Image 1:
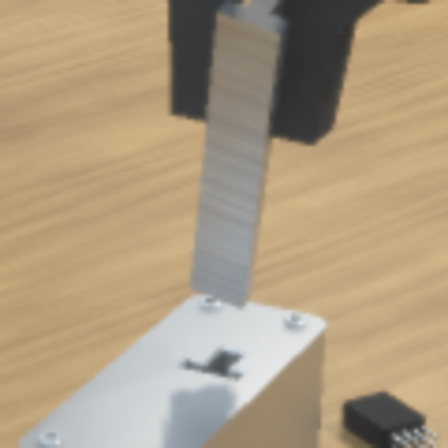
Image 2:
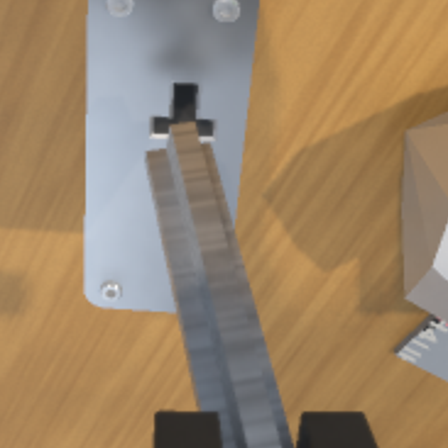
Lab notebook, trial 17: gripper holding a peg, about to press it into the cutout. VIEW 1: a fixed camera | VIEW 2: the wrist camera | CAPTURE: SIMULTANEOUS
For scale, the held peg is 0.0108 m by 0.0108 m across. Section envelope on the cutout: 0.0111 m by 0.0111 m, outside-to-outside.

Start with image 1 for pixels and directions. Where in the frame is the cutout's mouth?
[221, 360]
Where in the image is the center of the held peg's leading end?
[228, 279]
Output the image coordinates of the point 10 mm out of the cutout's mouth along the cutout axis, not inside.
[223, 312]
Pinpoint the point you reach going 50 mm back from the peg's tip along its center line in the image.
[251, 92]
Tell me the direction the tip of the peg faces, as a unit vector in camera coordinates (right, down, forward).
[0.05, 0.59, 0.80]
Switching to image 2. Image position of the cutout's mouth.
[184, 111]
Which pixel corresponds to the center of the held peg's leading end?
[179, 140]
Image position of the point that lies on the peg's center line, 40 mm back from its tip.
[246, 411]
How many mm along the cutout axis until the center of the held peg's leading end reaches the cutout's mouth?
15 mm
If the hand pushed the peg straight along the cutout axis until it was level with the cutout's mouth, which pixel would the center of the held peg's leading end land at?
[179, 89]
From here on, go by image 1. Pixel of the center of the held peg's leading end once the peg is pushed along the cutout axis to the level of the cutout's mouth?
[225, 350]
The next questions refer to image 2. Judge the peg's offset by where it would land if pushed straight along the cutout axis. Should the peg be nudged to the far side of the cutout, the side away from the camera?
Yes
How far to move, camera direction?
5 mm away from the camera.
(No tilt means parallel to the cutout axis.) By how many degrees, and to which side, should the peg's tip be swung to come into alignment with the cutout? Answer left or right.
12 degrees, right
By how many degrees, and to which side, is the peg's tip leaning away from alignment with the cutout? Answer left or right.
12 degrees, left
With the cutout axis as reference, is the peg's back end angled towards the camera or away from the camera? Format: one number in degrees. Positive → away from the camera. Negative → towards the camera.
25
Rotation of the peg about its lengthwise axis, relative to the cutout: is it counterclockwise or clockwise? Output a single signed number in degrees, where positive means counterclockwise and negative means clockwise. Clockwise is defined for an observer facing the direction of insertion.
1
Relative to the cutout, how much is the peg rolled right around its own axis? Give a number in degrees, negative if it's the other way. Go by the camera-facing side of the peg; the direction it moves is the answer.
-1
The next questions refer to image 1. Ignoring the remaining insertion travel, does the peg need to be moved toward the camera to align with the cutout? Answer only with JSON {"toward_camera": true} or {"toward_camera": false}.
{"toward_camera": true}
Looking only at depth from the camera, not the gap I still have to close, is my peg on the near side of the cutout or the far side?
It's on the far side.
